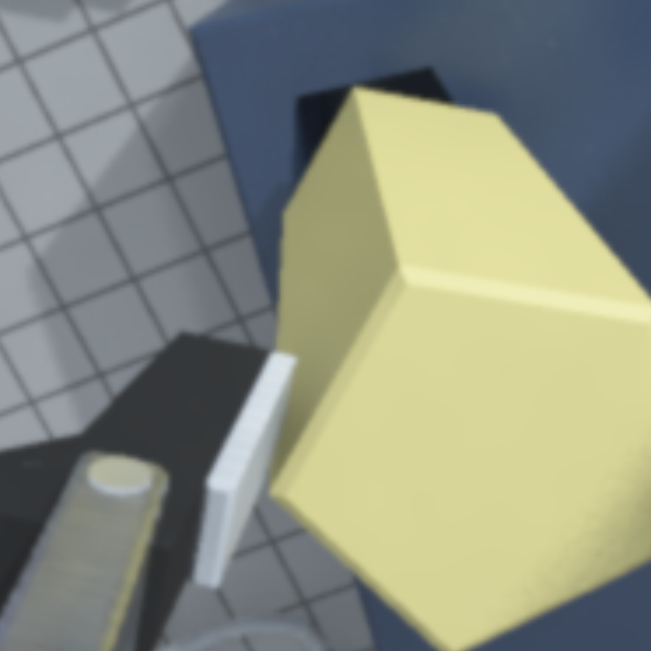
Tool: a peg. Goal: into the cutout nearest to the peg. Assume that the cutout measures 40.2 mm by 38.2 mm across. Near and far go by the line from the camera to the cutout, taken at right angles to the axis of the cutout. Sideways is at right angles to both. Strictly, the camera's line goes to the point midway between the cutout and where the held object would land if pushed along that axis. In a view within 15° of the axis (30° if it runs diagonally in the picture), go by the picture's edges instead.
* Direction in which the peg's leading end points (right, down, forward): [-0.16, -0.21, 0.96]
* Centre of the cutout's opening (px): (387, 172)
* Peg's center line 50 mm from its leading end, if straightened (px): (367, 300)
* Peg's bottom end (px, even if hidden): (405, 195)
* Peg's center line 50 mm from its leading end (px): (432, 274)
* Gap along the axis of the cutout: 12.5 mm
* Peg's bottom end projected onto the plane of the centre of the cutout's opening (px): (413, 175)
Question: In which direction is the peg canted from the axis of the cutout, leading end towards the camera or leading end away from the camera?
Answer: Away
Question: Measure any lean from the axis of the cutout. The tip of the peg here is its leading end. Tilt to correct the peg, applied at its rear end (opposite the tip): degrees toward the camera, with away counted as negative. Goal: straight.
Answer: -8°
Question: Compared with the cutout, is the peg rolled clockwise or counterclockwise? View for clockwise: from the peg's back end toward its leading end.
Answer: Clockwise
